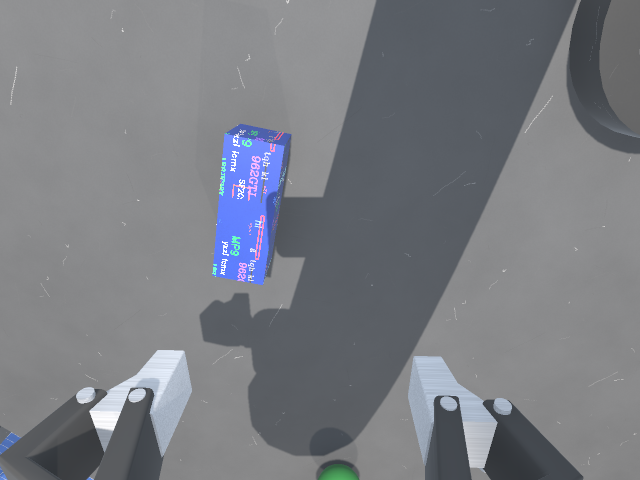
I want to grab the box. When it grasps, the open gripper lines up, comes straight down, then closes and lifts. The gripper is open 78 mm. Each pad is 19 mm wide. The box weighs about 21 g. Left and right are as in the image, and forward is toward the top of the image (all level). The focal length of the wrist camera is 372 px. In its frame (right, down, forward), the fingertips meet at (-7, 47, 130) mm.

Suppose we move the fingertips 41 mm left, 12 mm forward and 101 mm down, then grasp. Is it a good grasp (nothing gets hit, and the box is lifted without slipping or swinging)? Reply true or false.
true

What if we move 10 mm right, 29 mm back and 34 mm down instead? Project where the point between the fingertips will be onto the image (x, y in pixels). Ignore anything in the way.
(327, 366)

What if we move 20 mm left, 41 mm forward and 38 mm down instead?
(254, 223)

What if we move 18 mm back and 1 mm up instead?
(299, 413)

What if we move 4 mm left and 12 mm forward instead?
(286, 347)

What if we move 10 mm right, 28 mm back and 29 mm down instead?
(327, 373)

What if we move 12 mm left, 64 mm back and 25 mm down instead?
(282, 434)

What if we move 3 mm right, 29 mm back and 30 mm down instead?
(311, 373)
